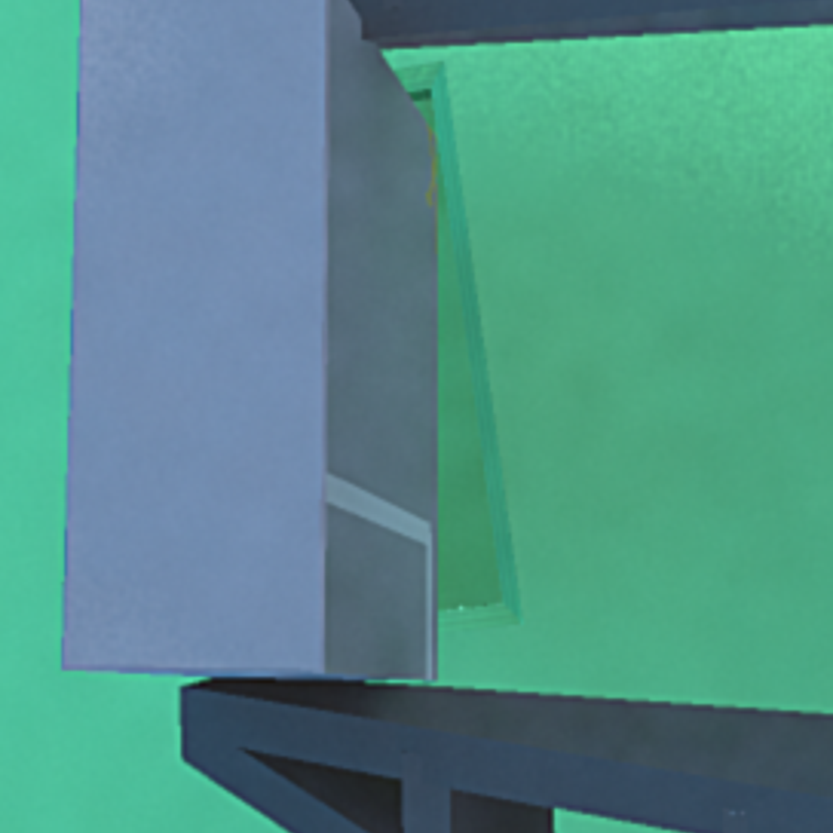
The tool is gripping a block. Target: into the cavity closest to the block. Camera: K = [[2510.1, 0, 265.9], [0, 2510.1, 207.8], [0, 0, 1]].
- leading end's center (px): (337, 405)
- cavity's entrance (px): (362, 355)
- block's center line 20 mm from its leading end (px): (269, 361)
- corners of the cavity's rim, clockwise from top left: (233, 119), (426, 84), (499, 604), (298, 629)
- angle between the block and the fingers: 66°
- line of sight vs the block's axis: 12°
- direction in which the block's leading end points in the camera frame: [0.20, 0.19, 0.96]
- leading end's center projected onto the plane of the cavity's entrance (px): (374, 412)
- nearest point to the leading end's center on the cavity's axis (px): (325, 345)

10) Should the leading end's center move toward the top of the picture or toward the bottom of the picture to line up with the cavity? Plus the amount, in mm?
3.6 mm up

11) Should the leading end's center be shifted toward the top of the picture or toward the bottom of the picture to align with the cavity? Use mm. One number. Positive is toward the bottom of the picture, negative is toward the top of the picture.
-3.6

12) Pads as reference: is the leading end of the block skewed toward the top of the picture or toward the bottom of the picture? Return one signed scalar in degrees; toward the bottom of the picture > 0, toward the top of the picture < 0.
+11

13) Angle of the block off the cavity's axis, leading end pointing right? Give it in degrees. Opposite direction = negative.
-4

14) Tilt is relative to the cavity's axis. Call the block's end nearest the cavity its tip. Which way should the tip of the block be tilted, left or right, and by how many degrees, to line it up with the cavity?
Right, 4 degrees

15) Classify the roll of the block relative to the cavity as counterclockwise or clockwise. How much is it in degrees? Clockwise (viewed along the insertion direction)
7° clockwise

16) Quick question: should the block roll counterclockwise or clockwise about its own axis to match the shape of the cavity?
counterclockwise

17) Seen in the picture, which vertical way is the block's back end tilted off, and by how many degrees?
Up, 4°

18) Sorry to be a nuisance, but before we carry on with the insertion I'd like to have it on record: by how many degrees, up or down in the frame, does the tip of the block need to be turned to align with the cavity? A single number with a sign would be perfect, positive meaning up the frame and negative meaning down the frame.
+4°

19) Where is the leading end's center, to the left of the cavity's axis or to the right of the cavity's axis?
right

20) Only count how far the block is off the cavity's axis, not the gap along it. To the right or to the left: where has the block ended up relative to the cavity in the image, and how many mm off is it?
To the right, 0.7 mm
